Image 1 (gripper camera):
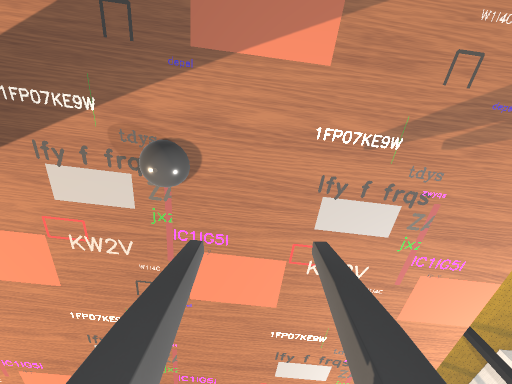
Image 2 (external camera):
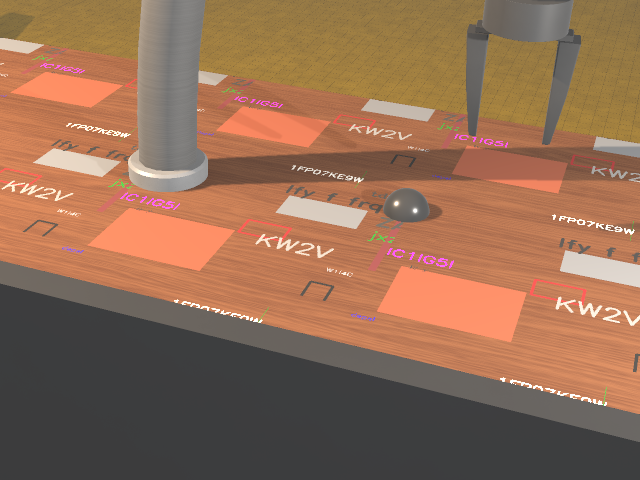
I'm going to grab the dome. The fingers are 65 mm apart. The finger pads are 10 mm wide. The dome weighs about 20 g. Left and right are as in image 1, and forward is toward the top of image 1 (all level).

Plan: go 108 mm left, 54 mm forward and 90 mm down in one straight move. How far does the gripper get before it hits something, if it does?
All the way
